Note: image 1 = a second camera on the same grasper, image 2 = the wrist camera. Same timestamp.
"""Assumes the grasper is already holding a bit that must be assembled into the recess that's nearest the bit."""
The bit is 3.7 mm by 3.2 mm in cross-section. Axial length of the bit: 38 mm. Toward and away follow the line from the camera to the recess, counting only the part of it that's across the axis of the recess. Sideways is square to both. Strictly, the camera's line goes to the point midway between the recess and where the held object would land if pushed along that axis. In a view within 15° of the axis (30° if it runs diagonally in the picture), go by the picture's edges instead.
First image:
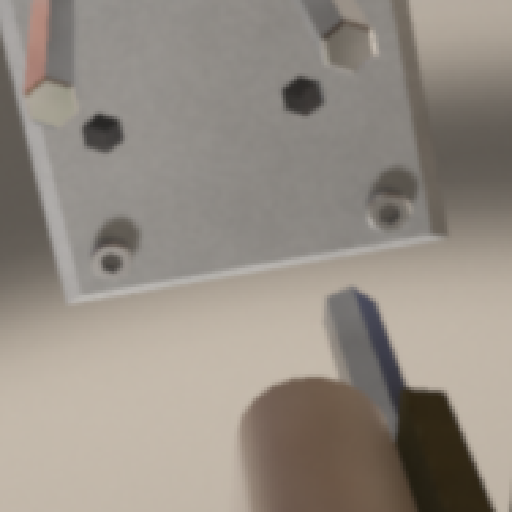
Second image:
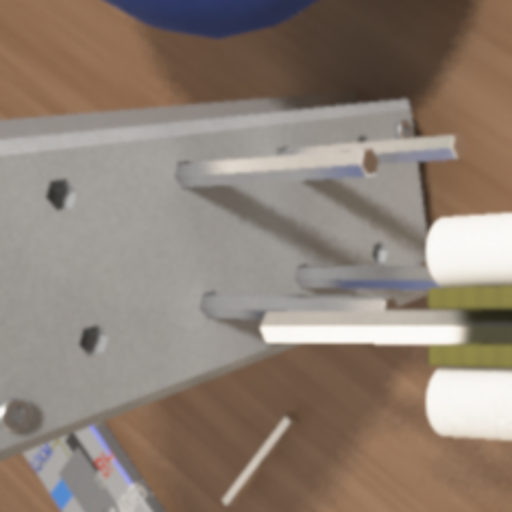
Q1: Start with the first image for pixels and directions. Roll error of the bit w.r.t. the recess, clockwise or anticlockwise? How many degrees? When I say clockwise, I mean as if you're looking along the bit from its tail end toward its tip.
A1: Clockwise, 15°

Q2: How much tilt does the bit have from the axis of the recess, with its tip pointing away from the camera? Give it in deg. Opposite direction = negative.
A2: 2
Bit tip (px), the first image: [348, 309]
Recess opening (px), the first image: [303, 96]
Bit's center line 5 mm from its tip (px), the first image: [364, 357]
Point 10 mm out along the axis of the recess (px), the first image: [325, 148]
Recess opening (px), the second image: [93, 340]
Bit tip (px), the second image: [271, 326]
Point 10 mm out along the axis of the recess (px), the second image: [145, 344]
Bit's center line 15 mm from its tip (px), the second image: [379, 326]
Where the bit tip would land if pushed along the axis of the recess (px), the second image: [91, 318]
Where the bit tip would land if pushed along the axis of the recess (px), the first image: [271, 97]

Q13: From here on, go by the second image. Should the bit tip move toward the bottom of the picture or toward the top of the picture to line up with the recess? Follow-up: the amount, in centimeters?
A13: Down, 0.28 cm

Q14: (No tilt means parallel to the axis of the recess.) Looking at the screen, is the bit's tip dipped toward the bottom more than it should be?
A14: Yes

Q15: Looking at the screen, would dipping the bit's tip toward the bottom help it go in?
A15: No
